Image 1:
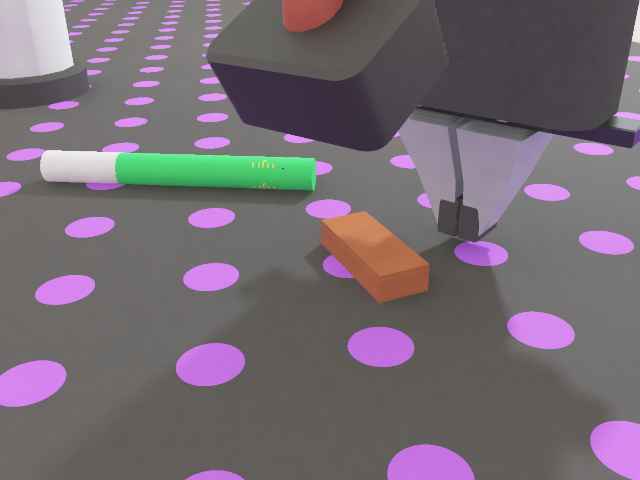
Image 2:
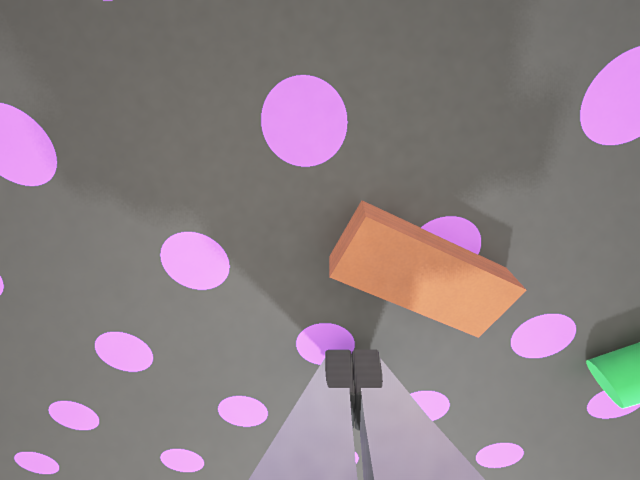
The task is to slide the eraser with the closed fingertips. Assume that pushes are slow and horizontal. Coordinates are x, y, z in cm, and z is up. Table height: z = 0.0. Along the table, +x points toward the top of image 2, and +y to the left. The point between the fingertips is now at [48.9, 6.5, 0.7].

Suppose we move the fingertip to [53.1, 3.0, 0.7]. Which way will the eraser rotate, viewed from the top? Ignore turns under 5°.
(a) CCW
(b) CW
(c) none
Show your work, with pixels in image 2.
The push goes from [351, 367] to [481, 269].
In image 2, it goes mostly right.
The center of mass is at [423, 272].
The push's line passes below the center of mass.
Pushing right, below the center of mass, turns it counterclockwise.
Answer: a
